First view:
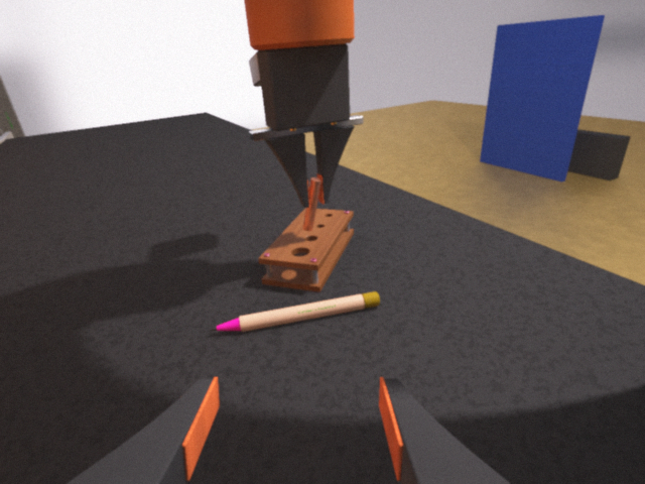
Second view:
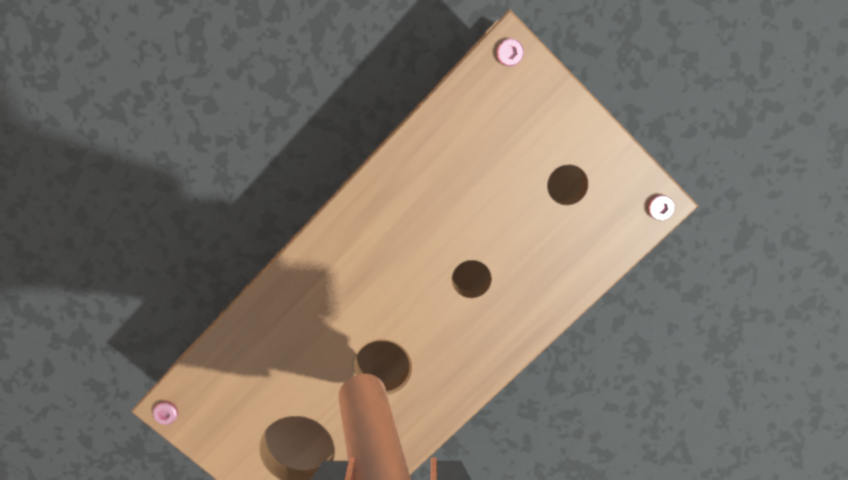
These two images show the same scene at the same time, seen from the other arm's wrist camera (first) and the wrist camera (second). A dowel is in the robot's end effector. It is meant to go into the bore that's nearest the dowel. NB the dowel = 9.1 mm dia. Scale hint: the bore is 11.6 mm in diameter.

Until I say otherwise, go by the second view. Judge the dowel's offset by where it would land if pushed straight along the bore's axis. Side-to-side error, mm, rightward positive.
-3 mm
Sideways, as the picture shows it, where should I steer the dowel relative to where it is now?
Further right
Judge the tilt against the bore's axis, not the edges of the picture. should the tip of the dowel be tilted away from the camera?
yes
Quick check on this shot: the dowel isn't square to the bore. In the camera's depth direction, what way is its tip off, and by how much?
Toward the camera, 3°
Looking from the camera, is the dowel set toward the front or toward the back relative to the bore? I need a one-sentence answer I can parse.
It is set toward the back.
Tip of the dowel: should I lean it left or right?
Right.
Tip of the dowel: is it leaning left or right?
Left.
